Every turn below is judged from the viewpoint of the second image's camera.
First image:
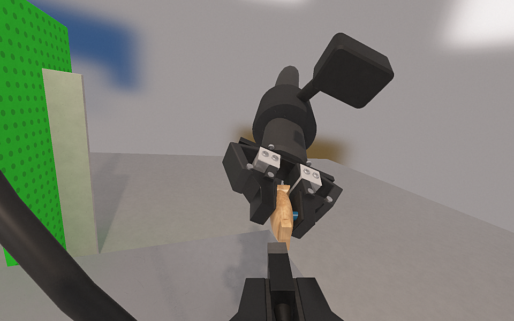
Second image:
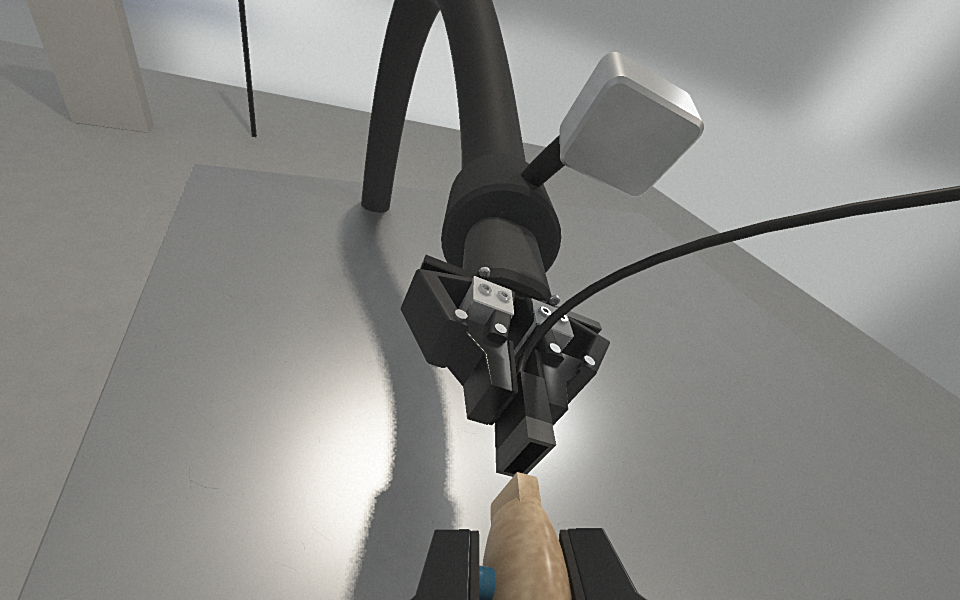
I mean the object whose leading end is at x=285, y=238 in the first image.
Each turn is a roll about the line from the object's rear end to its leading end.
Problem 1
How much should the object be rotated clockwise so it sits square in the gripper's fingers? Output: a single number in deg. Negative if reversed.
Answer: -22
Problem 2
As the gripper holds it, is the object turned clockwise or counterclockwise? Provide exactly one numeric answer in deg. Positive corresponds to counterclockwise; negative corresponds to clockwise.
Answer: -22
